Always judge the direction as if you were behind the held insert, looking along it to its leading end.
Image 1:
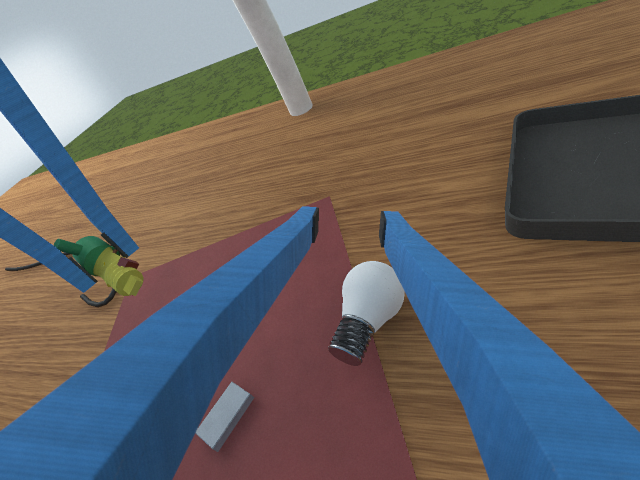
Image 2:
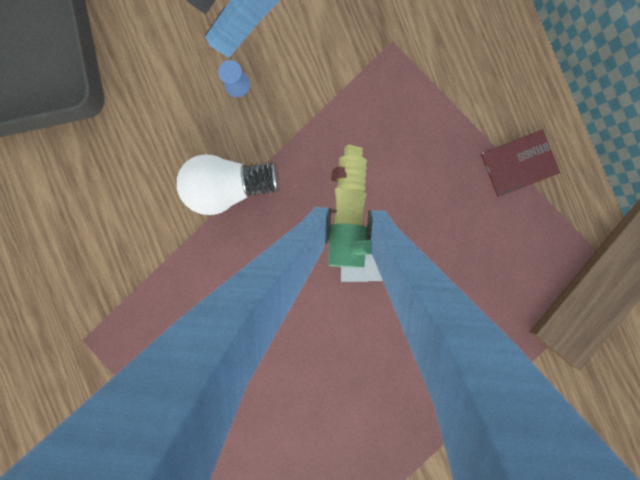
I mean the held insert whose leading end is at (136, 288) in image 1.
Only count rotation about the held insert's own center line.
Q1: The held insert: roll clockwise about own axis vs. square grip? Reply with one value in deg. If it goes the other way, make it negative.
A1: +27
